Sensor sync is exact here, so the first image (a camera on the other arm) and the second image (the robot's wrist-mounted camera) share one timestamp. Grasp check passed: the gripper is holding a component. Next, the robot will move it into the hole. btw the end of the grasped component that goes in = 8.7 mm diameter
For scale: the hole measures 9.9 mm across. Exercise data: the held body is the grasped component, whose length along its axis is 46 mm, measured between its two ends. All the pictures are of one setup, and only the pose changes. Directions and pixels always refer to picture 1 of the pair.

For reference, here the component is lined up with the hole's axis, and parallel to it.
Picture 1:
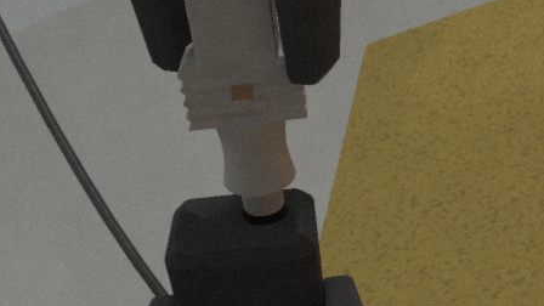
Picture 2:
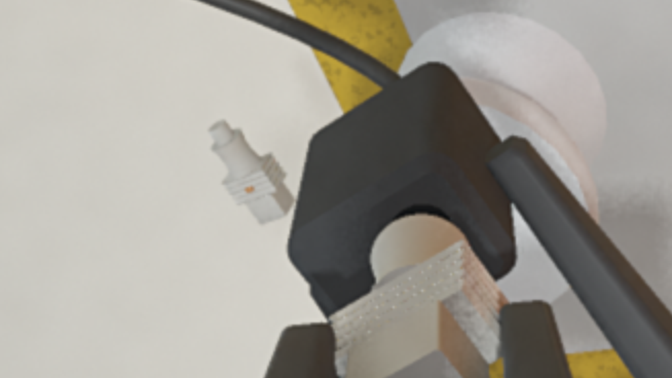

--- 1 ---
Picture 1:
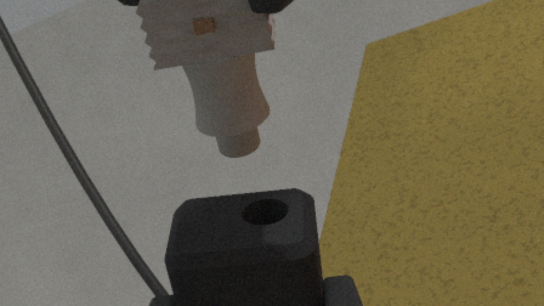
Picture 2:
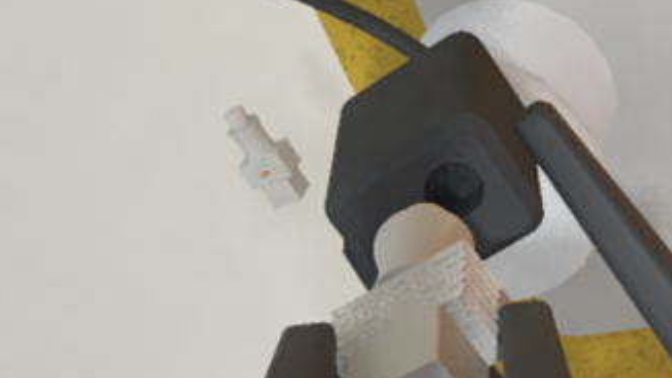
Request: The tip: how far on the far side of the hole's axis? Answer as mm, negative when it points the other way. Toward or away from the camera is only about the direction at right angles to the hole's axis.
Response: 3.5
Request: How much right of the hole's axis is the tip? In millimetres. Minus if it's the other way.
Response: -2.9
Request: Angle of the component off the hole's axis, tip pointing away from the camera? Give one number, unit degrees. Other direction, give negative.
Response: 2.3

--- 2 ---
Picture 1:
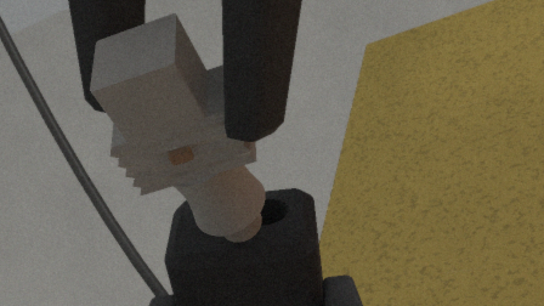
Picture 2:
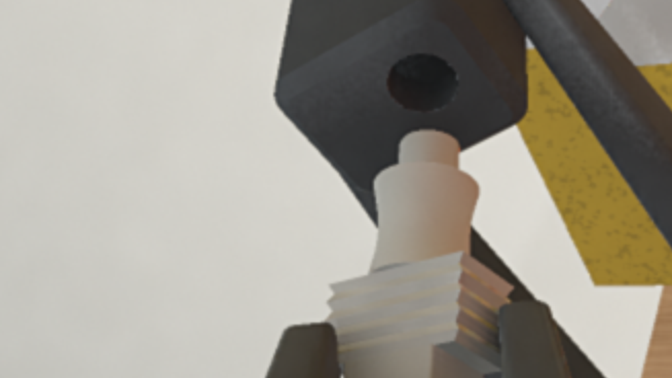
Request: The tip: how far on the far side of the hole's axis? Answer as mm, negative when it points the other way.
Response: -7.5
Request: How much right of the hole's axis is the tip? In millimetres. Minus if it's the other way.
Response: -5.1
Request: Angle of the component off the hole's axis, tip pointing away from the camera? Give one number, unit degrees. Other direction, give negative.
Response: 14.3

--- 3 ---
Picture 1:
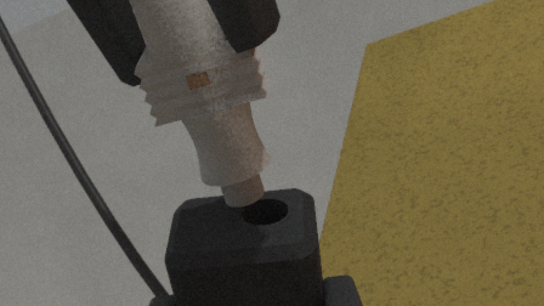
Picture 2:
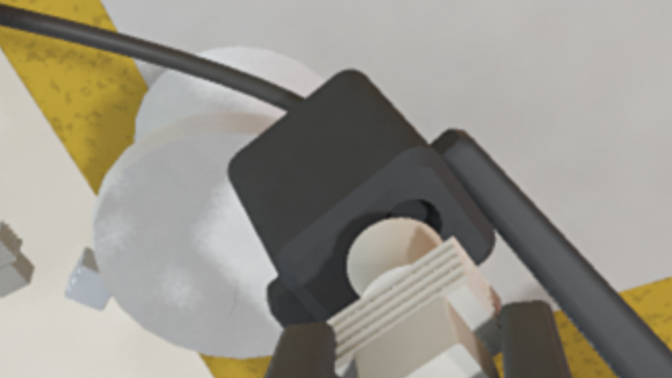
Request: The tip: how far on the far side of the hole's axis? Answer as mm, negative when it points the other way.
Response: 2.4
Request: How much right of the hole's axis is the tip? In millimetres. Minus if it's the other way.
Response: -3.6
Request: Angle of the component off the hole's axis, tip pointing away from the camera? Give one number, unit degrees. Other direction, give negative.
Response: -5.9

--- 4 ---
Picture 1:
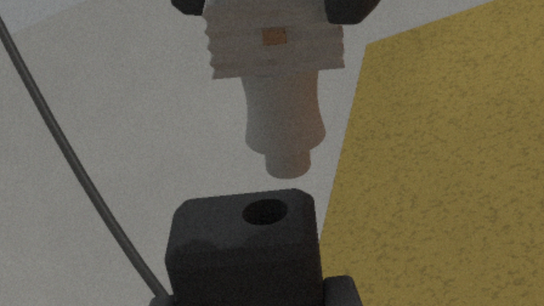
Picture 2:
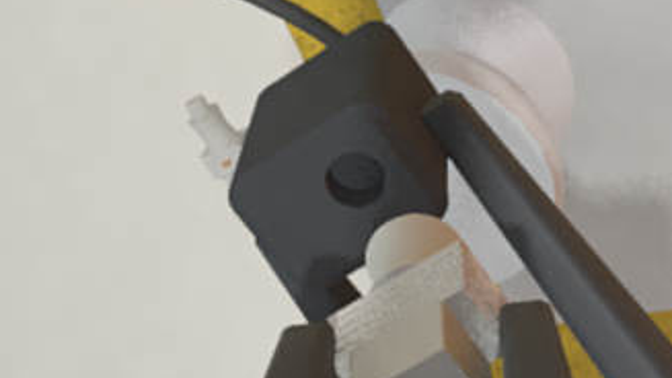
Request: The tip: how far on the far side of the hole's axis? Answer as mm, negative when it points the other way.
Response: -8.2
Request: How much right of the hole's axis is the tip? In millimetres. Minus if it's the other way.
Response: 5.9
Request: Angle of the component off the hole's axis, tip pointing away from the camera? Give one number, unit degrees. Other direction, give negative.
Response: 1.2
